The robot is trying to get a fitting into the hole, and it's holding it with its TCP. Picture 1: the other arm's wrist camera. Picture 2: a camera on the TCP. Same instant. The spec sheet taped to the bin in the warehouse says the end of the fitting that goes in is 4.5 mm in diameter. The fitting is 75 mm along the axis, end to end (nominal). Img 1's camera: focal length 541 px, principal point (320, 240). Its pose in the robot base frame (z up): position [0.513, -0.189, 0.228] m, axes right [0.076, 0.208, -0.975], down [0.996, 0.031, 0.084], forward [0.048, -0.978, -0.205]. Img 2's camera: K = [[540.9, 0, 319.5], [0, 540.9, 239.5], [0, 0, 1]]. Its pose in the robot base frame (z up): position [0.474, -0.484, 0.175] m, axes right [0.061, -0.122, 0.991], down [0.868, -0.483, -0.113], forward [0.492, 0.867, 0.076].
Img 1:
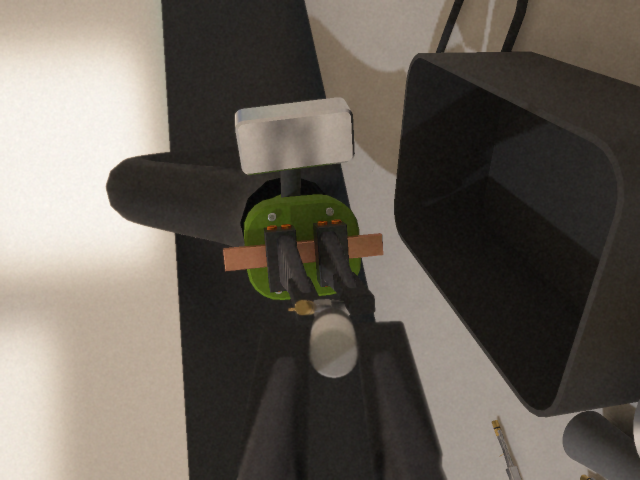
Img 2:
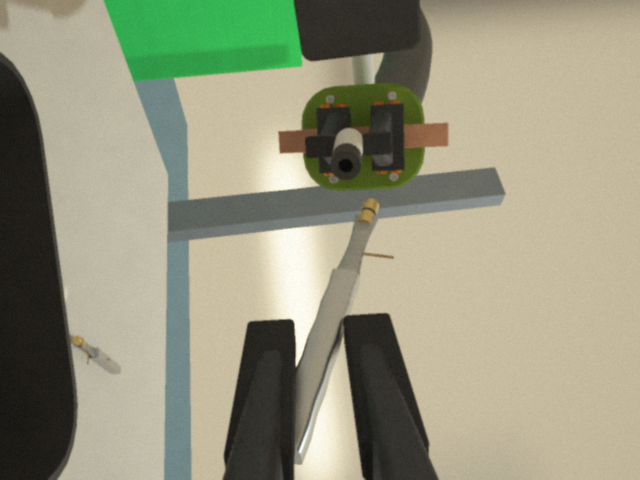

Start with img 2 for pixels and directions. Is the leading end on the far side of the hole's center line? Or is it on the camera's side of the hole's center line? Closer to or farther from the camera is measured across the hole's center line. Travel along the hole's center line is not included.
camera's side

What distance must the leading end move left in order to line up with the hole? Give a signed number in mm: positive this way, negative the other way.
9

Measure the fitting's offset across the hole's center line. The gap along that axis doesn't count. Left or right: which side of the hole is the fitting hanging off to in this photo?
right

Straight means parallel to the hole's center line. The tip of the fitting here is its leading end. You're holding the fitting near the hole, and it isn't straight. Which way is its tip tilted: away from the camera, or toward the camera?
toward

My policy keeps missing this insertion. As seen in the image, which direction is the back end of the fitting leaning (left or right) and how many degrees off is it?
Left, 9.6 degrees

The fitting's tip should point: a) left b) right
a
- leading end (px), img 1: (301, 307)
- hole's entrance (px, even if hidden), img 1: (332, 328)
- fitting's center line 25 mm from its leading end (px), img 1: (319, 307)
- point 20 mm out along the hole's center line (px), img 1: (331, 313)
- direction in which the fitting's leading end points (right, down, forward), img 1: [-0.22, -0.13, -0.97]
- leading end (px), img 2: (371, 204)
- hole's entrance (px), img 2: (345, 165)
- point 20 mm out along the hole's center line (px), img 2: (341, 191)
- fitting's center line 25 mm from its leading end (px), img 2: (350, 264)
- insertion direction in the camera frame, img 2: [0.10, -0.50, 0.86]
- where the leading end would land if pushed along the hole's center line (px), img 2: (372, 163)
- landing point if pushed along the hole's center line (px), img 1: (296, 328)

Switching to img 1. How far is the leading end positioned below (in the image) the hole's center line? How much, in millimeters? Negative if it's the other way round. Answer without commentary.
0
